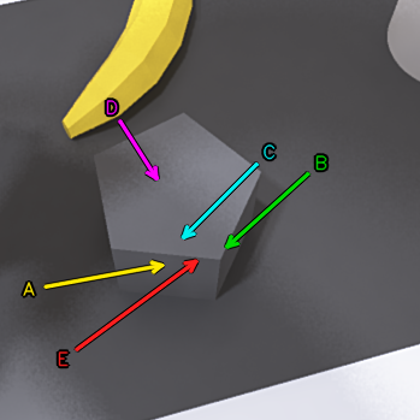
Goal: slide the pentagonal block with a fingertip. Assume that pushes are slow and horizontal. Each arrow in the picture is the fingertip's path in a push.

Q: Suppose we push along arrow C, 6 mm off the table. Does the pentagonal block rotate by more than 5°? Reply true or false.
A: true
